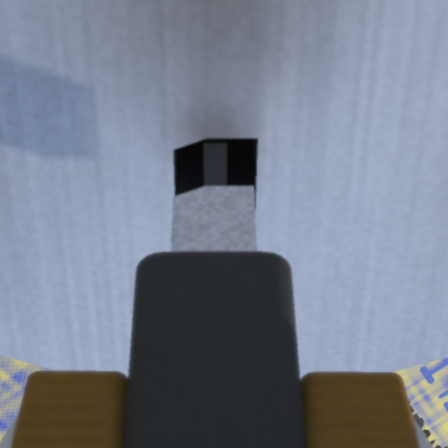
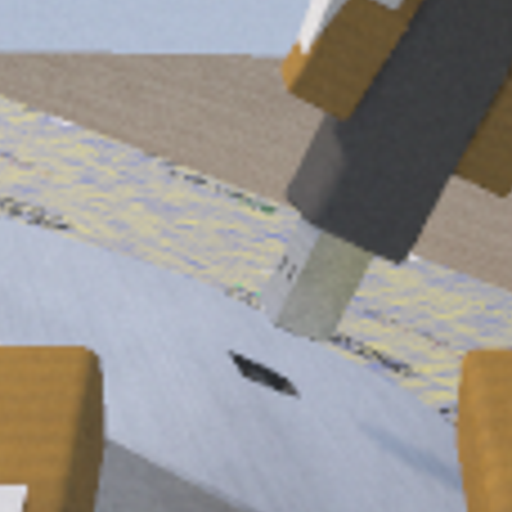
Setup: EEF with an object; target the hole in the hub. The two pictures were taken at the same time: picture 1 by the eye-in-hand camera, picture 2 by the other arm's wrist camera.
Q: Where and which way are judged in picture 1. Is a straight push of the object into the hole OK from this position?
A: Yes. It's lined up and straight, so push it straight in.
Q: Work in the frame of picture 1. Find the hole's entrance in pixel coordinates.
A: (215, 175)
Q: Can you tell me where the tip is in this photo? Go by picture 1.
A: (213, 219)
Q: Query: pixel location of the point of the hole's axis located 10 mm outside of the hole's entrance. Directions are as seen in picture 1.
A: (215, 241)
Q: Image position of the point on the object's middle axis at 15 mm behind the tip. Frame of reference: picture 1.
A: (213, 331)
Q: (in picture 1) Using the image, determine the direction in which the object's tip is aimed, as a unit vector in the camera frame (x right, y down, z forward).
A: [0.03, -0.68, 0.74]
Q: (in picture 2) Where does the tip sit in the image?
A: (292, 325)
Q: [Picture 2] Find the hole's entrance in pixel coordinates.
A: (265, 375)
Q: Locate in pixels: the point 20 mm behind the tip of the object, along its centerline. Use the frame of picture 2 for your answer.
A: (375, 166)
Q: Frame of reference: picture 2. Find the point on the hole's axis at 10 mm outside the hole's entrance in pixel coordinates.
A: (306, 298)
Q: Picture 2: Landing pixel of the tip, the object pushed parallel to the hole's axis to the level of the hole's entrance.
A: (266, 375)
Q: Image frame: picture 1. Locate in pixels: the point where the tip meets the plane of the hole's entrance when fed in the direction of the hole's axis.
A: (213, 177)
